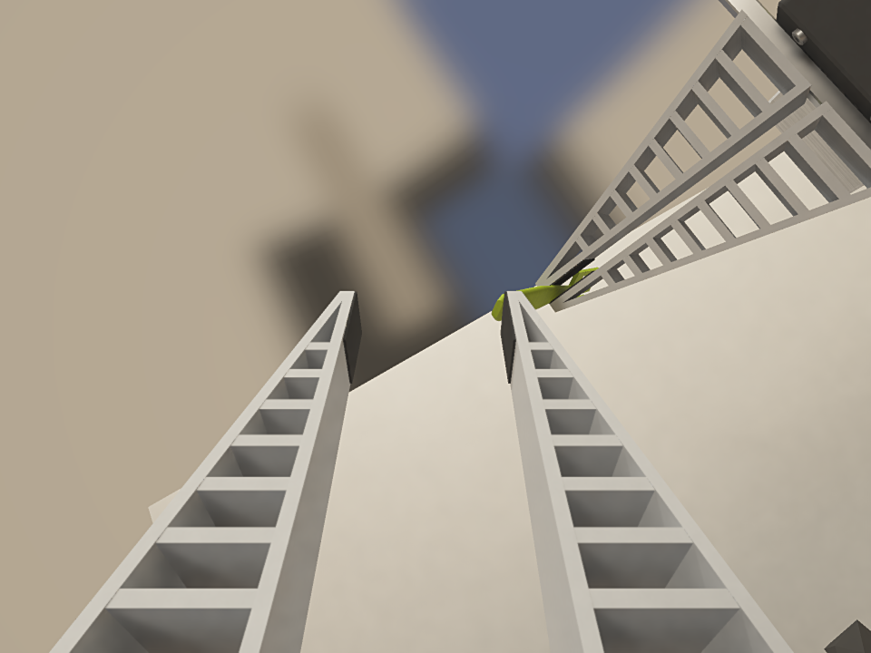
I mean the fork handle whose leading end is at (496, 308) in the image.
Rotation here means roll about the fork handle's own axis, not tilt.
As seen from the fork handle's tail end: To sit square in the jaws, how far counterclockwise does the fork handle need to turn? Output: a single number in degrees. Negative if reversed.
+27

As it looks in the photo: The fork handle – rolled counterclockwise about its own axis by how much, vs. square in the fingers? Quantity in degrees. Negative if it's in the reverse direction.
+27

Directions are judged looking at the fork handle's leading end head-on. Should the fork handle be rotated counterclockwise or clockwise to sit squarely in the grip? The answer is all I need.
clockwise
